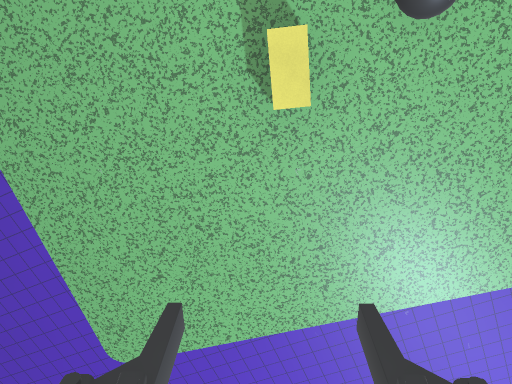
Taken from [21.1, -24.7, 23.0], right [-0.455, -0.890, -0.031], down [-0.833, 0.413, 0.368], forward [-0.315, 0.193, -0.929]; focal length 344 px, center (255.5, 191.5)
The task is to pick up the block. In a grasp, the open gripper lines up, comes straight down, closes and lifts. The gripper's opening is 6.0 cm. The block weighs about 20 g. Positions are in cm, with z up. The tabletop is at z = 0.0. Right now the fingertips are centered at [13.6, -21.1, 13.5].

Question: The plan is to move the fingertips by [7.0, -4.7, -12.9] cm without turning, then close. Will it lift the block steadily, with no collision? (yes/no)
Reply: yes

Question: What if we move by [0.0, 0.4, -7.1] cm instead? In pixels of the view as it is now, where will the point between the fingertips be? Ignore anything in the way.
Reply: [261, 226]

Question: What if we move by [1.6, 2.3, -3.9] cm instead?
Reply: [207, 246]
